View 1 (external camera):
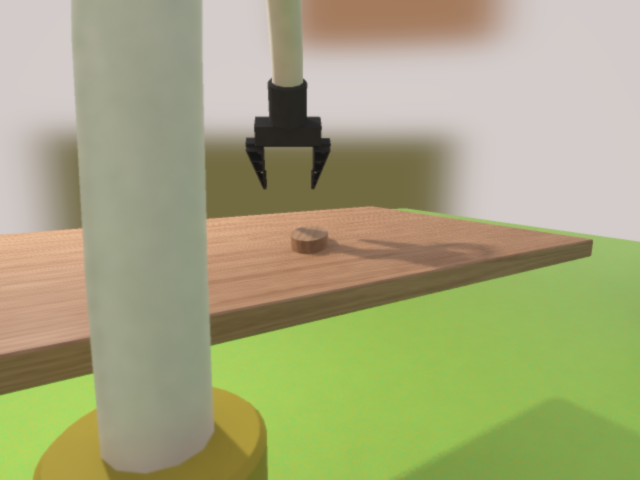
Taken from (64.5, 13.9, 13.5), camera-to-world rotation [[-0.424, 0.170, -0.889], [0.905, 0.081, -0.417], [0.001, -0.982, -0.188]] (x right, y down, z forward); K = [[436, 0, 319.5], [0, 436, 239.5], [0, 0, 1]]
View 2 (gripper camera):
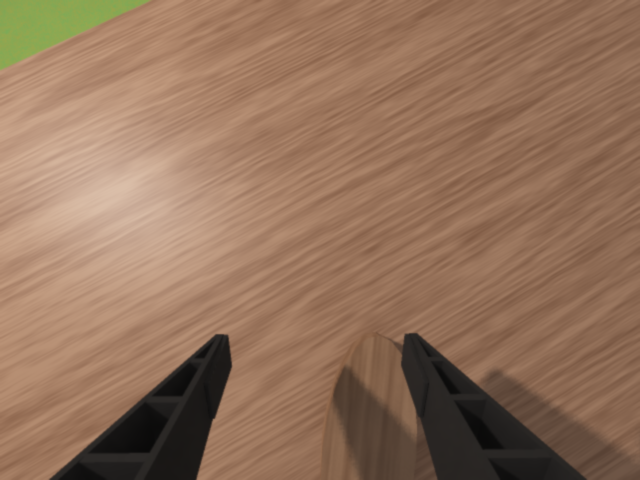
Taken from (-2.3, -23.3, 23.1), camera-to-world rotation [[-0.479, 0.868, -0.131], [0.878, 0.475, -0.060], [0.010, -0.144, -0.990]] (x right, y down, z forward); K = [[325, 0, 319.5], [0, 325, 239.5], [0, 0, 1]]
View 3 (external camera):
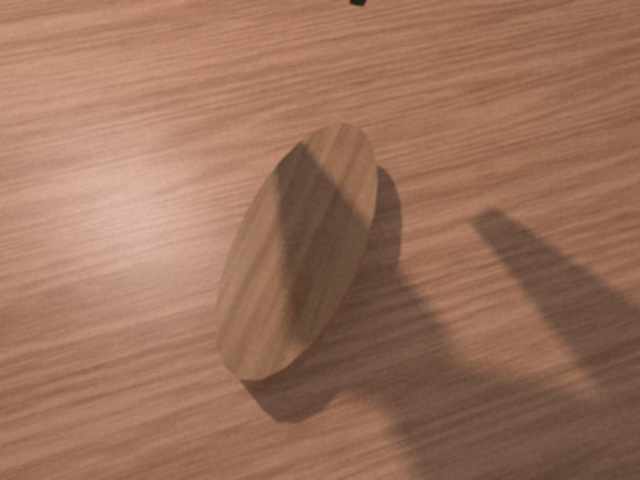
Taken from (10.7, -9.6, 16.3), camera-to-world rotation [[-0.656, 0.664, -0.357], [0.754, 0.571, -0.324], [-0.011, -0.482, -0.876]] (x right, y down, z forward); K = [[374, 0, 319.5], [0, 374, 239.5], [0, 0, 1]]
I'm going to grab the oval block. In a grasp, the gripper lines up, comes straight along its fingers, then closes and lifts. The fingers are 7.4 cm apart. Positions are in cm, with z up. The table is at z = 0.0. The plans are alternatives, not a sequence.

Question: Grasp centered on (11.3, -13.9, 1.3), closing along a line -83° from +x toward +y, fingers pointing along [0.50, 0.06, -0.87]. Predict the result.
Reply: It slips out of the fingers as they lift.

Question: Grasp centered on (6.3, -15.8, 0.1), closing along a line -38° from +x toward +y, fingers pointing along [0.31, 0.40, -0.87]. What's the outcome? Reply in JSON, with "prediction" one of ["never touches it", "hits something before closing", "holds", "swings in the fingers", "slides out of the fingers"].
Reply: {"prediction": "hits something before closing"}

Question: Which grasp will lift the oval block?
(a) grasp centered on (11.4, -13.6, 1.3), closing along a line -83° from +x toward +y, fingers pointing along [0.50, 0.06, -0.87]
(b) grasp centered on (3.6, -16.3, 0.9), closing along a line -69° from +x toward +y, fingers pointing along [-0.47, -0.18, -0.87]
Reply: (b)

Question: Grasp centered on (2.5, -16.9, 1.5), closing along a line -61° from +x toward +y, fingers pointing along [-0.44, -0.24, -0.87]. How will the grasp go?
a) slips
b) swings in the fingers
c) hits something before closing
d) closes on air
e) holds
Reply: e

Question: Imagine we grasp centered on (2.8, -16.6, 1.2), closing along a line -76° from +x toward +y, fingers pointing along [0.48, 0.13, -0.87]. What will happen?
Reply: It's held firmly, and lifts cleanly.

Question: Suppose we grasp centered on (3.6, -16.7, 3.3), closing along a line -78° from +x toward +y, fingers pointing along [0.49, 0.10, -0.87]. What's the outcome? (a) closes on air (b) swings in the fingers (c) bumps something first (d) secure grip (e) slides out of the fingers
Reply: a

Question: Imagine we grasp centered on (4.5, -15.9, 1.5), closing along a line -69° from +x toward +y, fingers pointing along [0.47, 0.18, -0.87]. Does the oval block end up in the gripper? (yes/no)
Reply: yes

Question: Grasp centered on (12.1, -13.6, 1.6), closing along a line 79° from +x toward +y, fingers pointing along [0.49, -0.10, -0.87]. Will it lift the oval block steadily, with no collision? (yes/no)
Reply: no

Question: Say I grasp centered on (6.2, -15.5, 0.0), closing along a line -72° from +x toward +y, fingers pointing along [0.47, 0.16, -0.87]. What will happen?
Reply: A finger hits the table on the way in.

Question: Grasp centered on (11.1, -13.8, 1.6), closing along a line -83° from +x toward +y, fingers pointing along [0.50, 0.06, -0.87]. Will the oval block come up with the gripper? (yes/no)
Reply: no

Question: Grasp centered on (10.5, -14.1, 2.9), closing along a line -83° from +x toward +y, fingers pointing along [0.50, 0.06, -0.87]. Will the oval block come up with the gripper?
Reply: No.
